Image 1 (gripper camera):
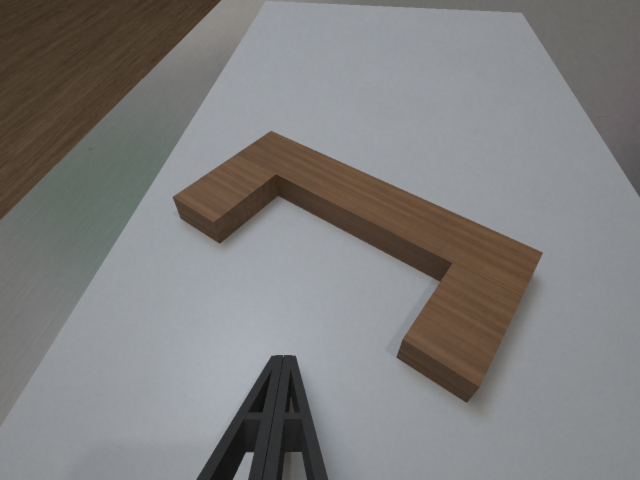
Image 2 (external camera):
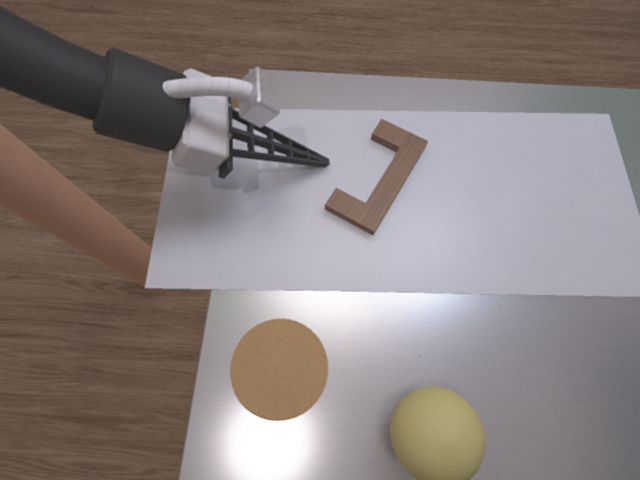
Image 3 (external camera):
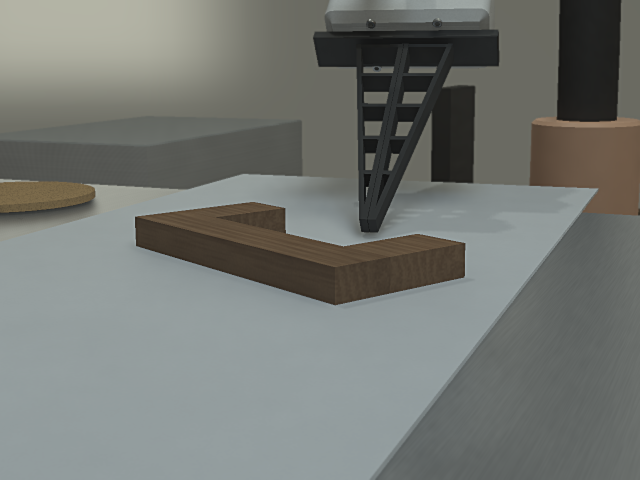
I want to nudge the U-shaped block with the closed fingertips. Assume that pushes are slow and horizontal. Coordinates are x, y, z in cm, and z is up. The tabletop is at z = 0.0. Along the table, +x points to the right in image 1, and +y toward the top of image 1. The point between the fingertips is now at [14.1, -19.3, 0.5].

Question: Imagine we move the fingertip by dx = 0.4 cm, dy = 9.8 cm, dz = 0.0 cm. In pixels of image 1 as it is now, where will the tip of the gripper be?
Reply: [304, 167]

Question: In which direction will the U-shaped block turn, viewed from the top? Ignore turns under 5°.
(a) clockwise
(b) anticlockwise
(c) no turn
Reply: a
